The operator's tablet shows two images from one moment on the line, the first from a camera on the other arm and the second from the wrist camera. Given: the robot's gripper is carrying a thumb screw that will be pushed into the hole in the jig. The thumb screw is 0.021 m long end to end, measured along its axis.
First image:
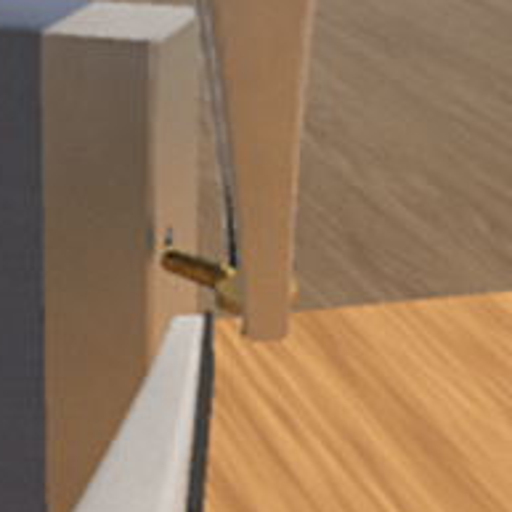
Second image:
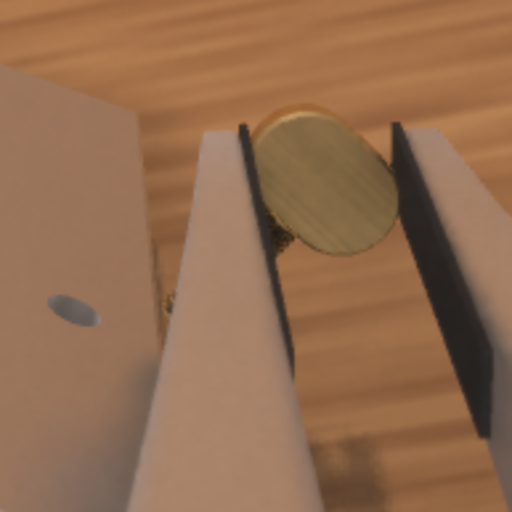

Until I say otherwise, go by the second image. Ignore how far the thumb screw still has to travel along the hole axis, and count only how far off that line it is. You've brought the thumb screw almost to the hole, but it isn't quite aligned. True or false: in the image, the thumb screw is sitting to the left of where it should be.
False
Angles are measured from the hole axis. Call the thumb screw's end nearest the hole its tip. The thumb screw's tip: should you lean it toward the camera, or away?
away
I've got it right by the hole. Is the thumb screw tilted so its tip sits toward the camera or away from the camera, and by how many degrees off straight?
Tip toward the camera, 8°
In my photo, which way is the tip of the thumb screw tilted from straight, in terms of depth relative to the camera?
Toward the camera
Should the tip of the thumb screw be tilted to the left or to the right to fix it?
The tip should be tilted to the right.
